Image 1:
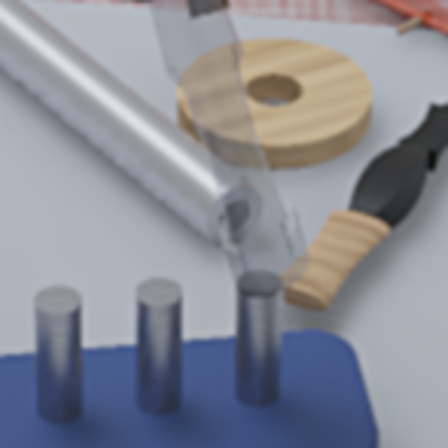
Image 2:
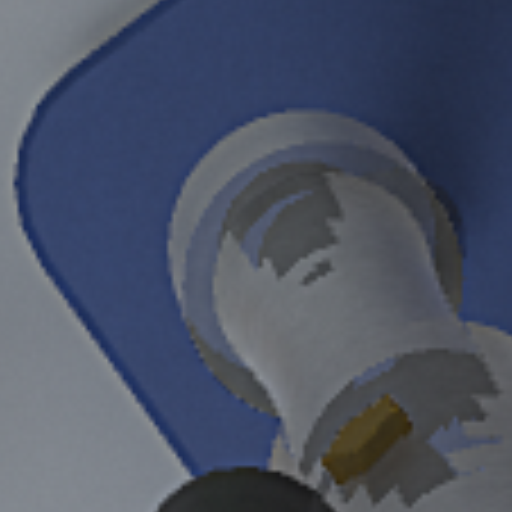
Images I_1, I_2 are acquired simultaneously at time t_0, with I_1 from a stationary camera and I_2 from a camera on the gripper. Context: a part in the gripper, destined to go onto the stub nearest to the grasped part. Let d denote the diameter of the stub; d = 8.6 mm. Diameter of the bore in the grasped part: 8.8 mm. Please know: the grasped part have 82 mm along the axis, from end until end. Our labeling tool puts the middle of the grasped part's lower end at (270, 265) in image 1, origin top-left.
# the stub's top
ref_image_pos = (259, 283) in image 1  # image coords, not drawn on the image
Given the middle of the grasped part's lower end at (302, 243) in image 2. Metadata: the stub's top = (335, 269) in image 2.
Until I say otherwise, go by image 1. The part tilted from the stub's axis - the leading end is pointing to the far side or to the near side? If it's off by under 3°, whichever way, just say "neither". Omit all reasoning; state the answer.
Far side
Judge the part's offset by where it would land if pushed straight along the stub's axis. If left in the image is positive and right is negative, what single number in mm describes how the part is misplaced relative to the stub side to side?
-2.0 mm
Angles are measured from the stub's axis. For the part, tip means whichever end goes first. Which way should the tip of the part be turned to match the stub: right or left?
Left
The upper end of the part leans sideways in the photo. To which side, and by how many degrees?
Left, 14°
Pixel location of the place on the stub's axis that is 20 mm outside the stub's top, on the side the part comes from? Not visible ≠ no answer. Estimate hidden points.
(260, 191)
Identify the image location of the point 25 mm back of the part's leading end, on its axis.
(238, 166)
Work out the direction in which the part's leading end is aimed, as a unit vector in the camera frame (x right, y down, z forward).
[0.22, 0.76, 0.62]
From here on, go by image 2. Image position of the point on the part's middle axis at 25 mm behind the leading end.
(358, 347)
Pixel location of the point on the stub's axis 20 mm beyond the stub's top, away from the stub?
(276, 297)
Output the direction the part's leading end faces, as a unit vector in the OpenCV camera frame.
[-0.15, -0.01, 0.99]
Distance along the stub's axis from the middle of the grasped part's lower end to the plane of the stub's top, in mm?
3.8 mm
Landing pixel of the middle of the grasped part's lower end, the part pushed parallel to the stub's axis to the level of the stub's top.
(313, 239)
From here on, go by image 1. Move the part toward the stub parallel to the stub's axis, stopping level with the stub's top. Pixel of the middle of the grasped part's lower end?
(270, 282)
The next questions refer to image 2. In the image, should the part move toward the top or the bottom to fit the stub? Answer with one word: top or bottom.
bottom
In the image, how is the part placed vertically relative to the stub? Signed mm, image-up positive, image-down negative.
+1.6 mm
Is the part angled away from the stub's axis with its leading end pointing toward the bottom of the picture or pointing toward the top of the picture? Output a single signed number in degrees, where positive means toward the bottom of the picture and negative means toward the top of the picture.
-7
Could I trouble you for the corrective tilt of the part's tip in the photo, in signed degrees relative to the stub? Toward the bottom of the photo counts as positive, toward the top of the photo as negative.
+7°
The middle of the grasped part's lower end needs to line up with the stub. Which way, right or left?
Right
